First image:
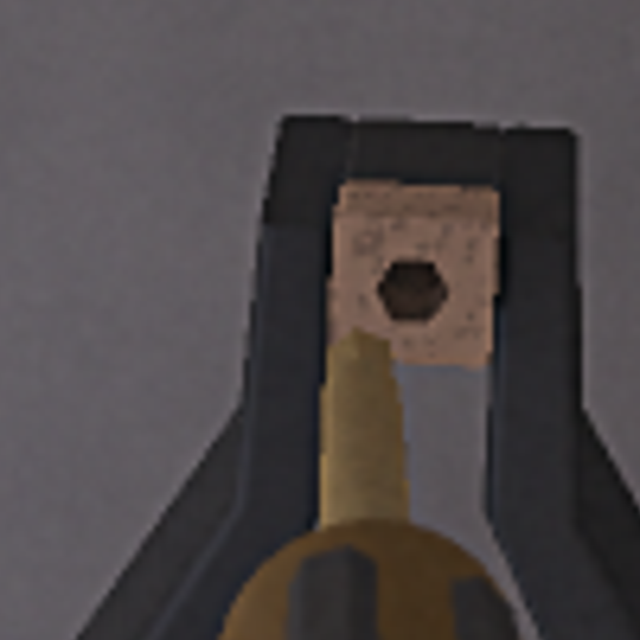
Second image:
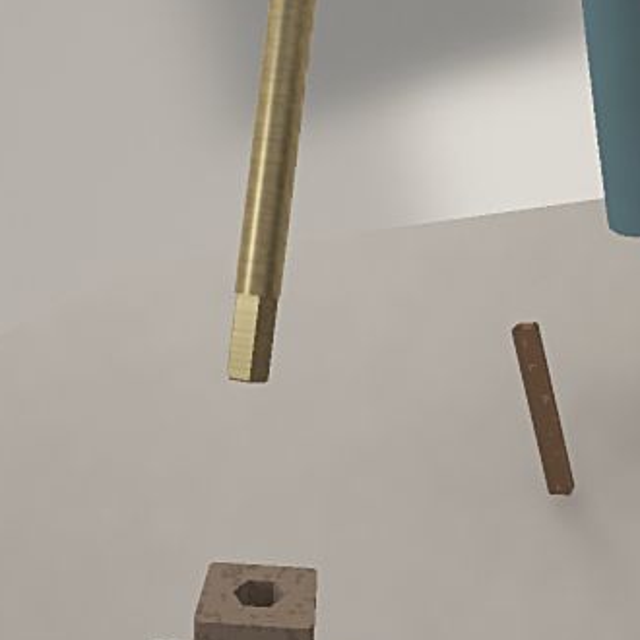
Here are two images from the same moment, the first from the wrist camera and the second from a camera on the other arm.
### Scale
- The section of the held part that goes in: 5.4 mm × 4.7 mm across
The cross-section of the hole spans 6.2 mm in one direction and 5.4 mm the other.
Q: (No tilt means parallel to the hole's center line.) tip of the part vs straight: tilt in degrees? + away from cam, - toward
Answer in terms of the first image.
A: +11°
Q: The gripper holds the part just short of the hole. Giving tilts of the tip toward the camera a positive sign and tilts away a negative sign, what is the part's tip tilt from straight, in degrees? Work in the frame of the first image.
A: -11°
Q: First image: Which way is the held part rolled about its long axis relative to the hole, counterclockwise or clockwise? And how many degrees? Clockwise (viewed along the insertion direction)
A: clockwise, 20 degrees
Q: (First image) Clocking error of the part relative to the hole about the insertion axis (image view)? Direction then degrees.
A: CW 20 deg
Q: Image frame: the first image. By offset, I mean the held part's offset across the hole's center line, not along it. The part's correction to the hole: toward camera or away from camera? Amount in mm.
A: Away from camera, 4.3 mm.
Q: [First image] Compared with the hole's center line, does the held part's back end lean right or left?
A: right
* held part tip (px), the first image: [360, 363]
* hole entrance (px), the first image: [412, 291]
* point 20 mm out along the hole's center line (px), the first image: [399, 397]
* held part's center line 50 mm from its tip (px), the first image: [367, 573]
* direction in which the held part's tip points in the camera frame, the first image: [-0.08, 0.01, 1.00]
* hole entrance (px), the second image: [258, 593]
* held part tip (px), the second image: [246, 379]
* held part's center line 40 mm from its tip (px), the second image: [288, 39]
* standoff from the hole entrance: 24.5 mm
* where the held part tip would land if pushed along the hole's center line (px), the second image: [239, 570]
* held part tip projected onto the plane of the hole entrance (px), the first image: [380, 236]
